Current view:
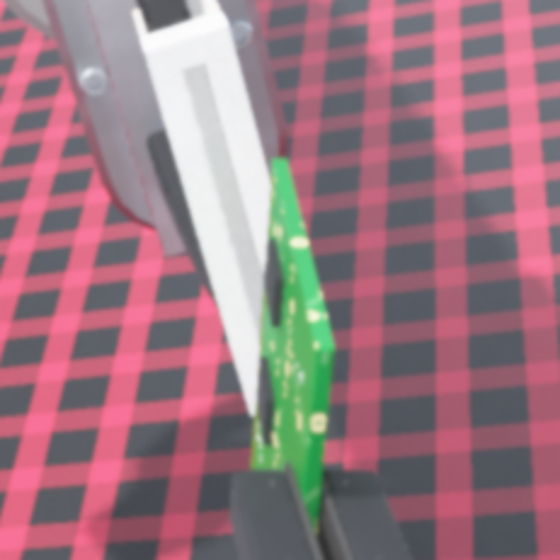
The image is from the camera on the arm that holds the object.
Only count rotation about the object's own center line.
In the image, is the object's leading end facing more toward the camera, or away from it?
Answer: Away

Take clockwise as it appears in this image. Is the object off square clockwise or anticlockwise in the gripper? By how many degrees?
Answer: 0 degrees

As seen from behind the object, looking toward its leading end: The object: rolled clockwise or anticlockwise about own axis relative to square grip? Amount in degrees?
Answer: 0 degrees
